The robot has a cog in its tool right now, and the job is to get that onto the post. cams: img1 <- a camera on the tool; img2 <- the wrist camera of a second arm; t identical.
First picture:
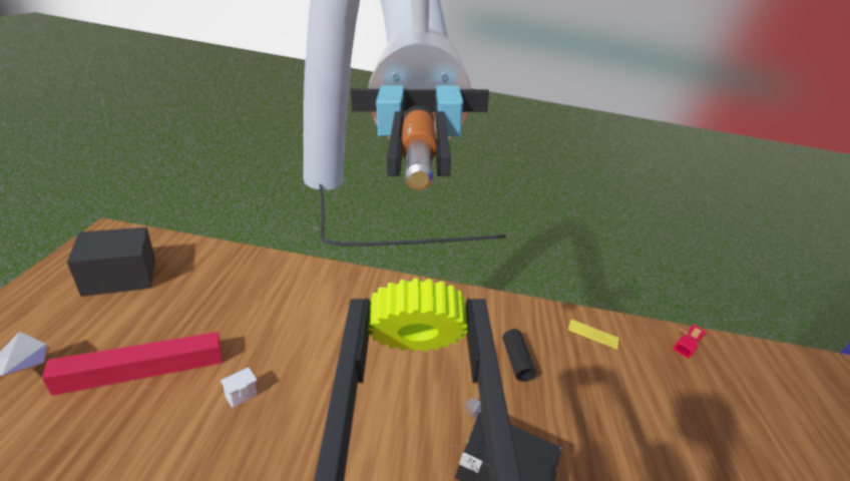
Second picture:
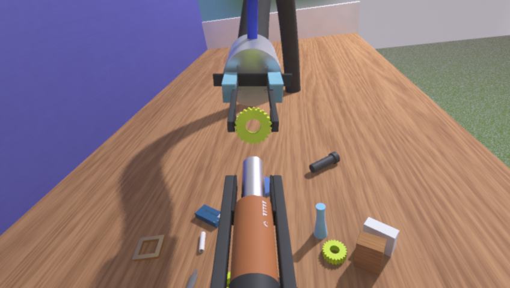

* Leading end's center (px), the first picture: (417, 303)
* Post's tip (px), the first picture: (419, 179)
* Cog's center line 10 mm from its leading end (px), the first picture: (417, 330)
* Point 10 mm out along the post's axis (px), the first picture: (419, 188)
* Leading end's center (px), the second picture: (253, 126)
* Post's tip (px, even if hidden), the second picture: (252, 162)
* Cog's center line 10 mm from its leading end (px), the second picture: (253, 125)
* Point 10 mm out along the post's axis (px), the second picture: (252, 153)
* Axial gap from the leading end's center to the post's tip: 70 mm
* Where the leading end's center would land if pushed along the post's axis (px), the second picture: (253, 179)
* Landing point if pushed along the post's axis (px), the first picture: (417, 206)
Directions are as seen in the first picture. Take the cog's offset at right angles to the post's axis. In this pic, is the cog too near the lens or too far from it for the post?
Too far
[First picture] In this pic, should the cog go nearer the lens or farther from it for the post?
Nearer
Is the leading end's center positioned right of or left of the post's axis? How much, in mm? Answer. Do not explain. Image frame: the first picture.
Left, 1 mm
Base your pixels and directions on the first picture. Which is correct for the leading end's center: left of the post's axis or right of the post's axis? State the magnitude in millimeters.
Left, 1 mm
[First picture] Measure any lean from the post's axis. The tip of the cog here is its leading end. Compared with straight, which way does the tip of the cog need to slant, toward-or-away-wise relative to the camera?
Away from the camera
